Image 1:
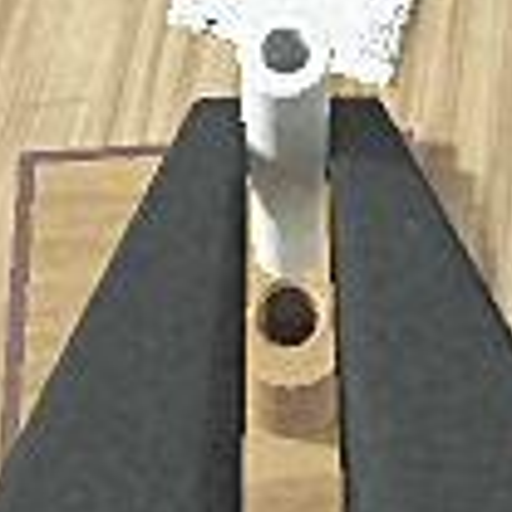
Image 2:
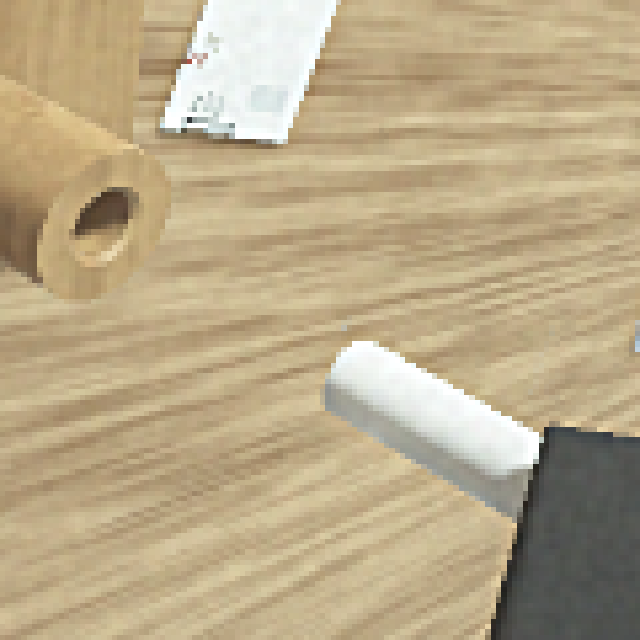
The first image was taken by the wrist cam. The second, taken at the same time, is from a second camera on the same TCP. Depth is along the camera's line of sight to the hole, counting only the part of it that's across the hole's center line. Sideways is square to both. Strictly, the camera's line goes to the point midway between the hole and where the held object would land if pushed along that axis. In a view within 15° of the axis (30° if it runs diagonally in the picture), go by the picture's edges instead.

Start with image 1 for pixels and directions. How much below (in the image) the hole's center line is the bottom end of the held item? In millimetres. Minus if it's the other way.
+2
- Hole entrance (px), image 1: [290, 314]
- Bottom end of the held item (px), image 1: [288, 244]
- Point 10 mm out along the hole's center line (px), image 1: [289, 296]
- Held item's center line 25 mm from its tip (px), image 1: [287, 177]
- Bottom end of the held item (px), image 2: [349, 376]
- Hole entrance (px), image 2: [106, 225]
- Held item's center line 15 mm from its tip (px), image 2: [458, 439]
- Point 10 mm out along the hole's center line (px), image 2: [164, 258]
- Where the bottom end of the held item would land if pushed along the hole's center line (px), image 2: [95, 229]
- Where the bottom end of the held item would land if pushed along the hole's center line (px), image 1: [290, 326]
